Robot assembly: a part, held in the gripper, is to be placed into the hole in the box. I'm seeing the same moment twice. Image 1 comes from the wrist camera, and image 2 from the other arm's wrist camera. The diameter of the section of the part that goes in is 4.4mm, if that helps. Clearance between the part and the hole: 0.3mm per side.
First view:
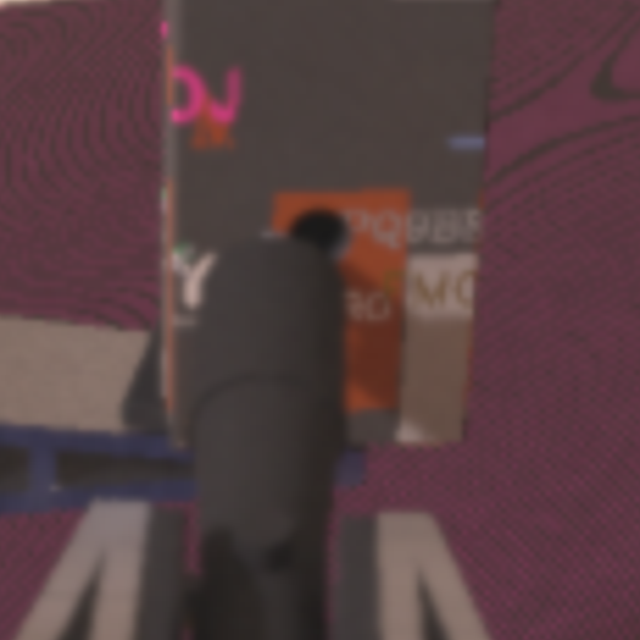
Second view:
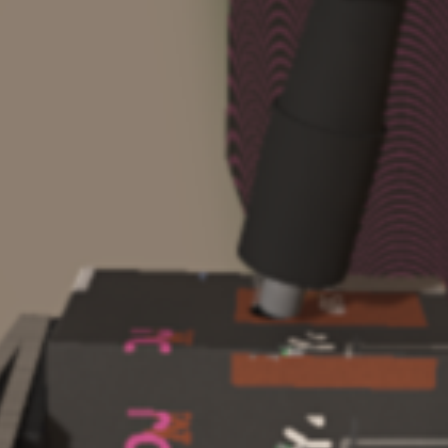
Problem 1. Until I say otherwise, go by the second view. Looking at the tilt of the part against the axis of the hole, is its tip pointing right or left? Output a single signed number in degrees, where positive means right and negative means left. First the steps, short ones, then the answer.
Tip at [279, 307]
30 mm back along its center line: [352, 29]
If it were straight, that would be at [288, 14]
The difference has a component of 63.7 px right
At about 10.42 px/mm, that's 63.7 / 10.42 = 6.1 mm
Its tail end leans asin(6.1 / 30) = 12° that way, so its tip points left
Answer: -12
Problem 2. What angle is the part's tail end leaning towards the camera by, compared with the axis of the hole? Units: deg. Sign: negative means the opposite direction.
6
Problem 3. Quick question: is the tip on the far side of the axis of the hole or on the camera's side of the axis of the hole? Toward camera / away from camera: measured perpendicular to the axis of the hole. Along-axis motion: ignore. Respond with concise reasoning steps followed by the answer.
The second view: tip at [279, 307], hole at [273, 311]
The first view: tip at [275, 253], hole at [319, 237]
Let g be the gap along the axis, d the offset away from the second view's camera, and s the offset to the right in the second view
s ≈ 0.6 mm
In the second view it looks 0.4 mm out along the axis: 0.94 g + 0.34 d = 0.4
In the first view it looks -3.6 mm across the axis (right is positive): 0.96 d - 0.27 s = -3.6
Solving: g = 1.7 mm, d = -3.6 mm
Answer: camera's side
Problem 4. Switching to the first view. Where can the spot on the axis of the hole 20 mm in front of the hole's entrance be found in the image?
[350, 357]
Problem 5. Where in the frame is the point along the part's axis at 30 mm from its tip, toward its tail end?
[264, 520]
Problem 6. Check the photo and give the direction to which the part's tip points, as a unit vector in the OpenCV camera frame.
[0.02, -0.58, 0.81]
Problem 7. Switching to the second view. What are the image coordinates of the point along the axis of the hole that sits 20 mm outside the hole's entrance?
[279, 125]
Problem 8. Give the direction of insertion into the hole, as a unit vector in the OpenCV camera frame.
[-0.03, 0.98, 0.21]
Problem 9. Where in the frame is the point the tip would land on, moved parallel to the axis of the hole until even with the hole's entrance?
[279, 323]
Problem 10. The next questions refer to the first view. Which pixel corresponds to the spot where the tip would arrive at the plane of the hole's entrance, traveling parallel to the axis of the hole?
[273, 244]
